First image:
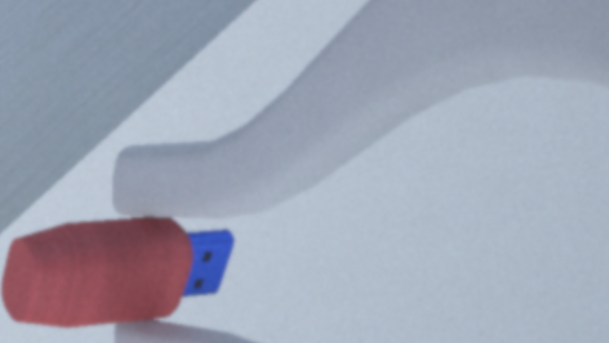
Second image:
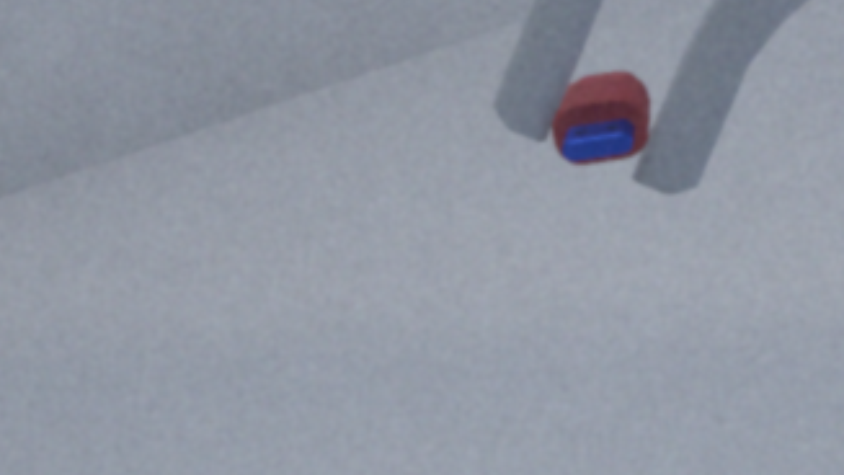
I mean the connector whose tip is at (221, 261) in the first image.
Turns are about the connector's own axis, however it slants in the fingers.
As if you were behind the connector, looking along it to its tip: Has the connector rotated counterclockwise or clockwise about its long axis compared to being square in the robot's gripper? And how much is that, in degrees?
Clockwise, 31°
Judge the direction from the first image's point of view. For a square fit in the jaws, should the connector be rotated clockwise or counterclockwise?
Counterclockwise
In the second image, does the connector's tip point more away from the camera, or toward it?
Toward
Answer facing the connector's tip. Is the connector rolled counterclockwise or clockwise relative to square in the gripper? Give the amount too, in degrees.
Counterclockwise, 31°
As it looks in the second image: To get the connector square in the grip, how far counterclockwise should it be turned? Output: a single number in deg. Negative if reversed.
-31
